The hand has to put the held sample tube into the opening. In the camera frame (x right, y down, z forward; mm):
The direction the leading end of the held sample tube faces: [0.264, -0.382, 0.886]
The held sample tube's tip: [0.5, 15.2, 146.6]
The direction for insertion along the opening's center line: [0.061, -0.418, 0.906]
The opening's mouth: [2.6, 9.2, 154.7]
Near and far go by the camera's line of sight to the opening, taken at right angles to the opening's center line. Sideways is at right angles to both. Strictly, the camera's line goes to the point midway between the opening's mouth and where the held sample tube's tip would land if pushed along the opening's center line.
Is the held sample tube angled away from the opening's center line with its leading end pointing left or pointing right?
Right

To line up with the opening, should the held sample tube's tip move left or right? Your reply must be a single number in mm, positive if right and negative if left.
1.3

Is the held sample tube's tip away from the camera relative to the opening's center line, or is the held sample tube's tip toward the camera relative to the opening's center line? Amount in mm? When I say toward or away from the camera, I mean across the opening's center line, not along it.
2.1 mm away
